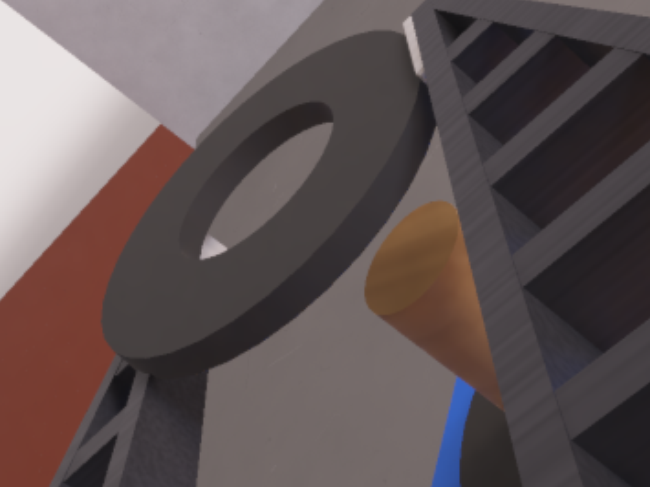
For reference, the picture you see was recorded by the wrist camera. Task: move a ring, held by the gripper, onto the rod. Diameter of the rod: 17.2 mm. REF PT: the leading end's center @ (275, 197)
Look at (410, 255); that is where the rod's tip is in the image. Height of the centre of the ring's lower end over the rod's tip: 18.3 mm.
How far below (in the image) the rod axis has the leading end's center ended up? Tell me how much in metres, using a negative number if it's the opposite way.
0.005
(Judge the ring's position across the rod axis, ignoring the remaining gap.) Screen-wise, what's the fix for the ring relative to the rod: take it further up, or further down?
Take it further up on the screen.
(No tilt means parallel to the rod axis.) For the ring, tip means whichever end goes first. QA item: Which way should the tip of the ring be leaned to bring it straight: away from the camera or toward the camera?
The tip should be leaned 3° toward the camera.
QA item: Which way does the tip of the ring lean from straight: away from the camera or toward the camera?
The tip leans 3° away from the camera.
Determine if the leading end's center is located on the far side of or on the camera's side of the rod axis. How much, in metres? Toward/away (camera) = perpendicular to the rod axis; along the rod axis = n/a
Far side, 0.004 m
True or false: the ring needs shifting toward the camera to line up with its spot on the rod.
True
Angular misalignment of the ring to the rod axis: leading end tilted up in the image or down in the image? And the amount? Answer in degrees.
Down, 7°
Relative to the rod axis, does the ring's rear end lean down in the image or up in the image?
Up
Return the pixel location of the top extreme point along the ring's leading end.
(412, 52)
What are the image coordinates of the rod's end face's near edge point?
(438, 276)
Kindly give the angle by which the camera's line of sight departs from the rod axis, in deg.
62°
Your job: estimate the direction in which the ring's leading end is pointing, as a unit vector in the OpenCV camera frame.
[0.64, 0.71, 0.29]
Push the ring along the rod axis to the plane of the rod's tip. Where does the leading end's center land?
(378, 276)
